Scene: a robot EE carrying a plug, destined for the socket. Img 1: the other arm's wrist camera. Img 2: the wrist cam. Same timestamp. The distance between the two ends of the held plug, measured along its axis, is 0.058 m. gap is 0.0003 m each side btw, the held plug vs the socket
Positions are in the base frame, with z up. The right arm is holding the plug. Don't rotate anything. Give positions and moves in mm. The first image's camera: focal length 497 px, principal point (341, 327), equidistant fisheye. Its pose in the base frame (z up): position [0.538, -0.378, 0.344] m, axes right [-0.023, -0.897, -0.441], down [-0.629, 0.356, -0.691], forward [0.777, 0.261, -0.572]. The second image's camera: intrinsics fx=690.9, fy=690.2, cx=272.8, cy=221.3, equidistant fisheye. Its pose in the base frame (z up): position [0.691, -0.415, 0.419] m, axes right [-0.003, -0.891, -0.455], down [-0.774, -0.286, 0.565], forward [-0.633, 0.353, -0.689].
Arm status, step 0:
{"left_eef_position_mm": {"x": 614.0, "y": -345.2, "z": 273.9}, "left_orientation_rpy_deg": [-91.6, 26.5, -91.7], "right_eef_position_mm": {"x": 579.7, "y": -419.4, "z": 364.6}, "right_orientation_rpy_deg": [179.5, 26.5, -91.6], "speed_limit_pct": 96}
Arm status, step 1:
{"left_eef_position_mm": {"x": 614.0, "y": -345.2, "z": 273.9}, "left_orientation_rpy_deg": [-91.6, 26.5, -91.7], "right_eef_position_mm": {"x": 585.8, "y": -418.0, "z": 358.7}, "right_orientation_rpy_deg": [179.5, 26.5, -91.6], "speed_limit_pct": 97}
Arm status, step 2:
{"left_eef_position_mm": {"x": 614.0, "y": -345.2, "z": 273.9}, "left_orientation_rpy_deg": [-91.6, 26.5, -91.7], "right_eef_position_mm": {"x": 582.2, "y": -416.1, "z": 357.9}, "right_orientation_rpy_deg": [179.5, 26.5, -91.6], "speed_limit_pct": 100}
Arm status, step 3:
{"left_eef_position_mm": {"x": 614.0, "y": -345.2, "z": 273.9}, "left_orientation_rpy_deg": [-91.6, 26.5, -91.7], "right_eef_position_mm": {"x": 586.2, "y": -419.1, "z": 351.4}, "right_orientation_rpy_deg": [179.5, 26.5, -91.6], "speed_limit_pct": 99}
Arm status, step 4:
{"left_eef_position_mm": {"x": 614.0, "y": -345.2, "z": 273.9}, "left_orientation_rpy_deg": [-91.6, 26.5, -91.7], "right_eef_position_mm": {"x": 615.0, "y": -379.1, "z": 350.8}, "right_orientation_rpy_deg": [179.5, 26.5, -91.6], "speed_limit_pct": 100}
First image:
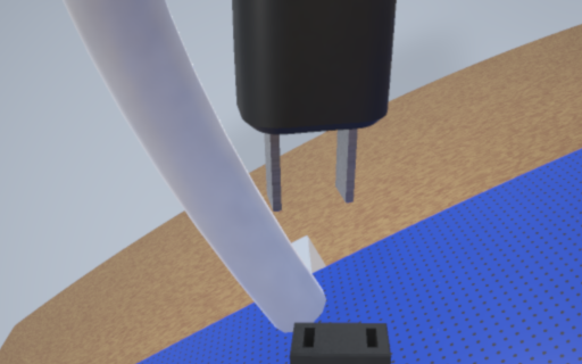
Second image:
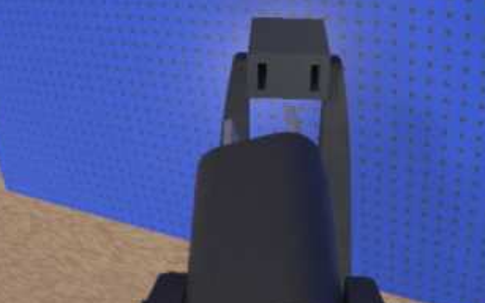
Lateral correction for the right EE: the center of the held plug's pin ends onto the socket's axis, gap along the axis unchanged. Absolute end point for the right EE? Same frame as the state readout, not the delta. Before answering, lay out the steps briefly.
Now at {"x": 615.0, "y": -379.1, "z": 350.8}
Move by {"x": -1.2, "y": -5.0, "z": -2.4}
x: 615.0 - 1.2 = 613.8
y: -379.1 - 5.0 = -384.1
z: 350.8 - 2.4 = 348.4
Answer: {"x": 613.8, "y": -384.1, "z": 348.4}
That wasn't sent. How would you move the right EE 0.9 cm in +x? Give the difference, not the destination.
{"x": 9.0, "y": 0.0, "z": 0.0}
